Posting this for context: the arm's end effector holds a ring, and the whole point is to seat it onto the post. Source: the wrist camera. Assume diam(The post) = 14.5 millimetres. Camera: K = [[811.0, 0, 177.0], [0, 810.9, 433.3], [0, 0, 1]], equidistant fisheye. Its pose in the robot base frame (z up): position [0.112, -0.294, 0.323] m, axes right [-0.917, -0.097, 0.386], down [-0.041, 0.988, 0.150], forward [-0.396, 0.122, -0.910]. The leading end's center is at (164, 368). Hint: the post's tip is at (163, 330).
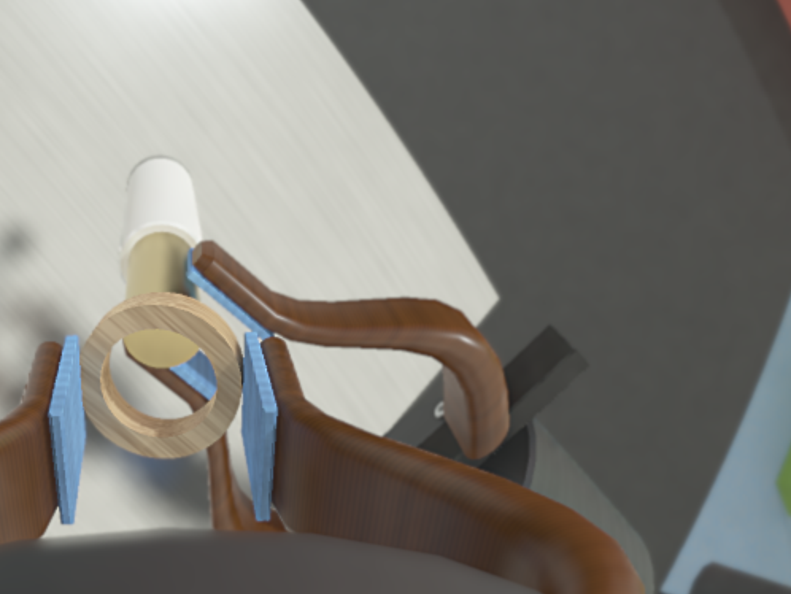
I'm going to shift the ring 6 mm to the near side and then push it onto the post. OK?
No. That move goes the wrong way. Swing the ring's rear end 9 degrees right and 4 degrees to the far side, pivoting on its leading end. Shift the ring 6 mm to the far side. Then guide it straight on.

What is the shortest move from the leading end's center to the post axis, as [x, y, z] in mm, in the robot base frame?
[-1.4, 5.2, -2.0]

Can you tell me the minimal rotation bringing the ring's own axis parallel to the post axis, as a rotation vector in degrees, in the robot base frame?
[-2, -9, 5]

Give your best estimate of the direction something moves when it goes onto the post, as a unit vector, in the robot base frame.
[-0.29, -0.41, -0.86]

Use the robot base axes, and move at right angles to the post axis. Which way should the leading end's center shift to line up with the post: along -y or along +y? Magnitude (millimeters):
+y, 5 mm
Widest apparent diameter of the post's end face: 83 px
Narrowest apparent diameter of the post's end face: 75 px
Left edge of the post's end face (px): (122, 332)
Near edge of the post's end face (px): (162, 292)
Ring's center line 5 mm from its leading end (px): (159, 381)
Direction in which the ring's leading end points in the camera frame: [0.14, -0.45, 0.88]
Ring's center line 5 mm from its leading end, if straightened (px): (165, 384)
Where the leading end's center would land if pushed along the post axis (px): (162, 300)
